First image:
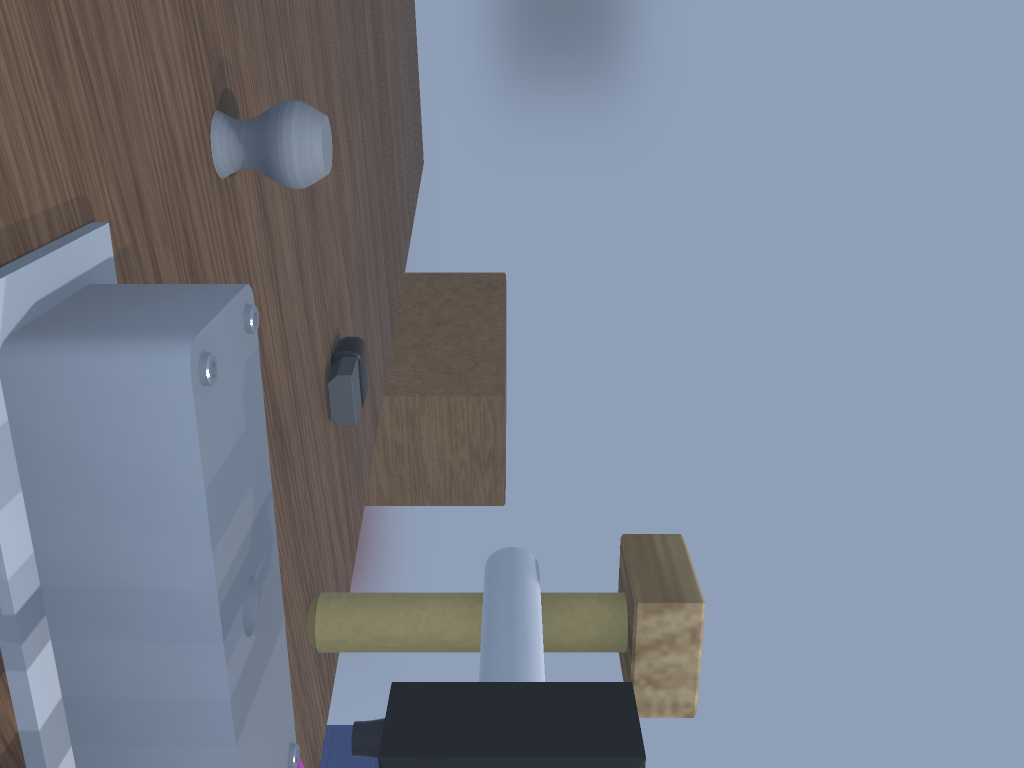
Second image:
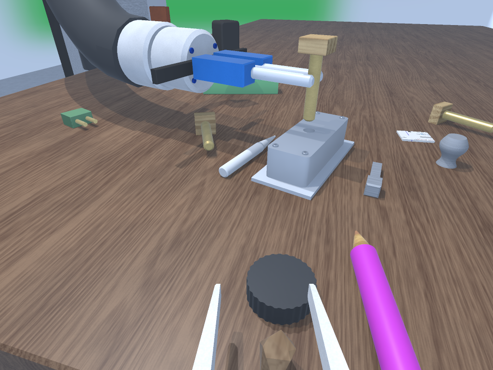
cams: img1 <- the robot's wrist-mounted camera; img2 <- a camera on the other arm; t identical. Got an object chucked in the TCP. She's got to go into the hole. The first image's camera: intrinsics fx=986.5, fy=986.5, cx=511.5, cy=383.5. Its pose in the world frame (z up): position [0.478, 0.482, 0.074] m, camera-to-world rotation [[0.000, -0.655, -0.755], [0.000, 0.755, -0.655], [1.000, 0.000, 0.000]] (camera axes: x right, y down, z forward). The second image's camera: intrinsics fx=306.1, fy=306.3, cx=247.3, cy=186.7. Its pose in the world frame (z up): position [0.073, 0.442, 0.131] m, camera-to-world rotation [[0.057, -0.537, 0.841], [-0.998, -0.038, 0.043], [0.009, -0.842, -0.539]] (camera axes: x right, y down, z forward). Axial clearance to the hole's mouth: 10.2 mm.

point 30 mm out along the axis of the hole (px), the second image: (313, 95)
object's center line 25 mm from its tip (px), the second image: (312, 90)
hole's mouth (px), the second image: (309, 130)
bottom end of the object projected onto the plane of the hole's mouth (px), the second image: (307, 131)
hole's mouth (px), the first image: (250, 606)
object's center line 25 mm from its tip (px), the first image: (459, 622)
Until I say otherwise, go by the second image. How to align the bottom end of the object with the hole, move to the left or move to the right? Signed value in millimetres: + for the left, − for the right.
-1
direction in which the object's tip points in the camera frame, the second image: [-0.01, 0.84, 0.54]
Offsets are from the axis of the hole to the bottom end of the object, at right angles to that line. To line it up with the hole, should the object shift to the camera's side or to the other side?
the other side
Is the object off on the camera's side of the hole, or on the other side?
the camera's side
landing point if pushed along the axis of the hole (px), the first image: (251, 622)
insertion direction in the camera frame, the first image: [-1.00, 0.00, 0.00]
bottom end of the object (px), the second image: (308, 120)
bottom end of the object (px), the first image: (311, 622)
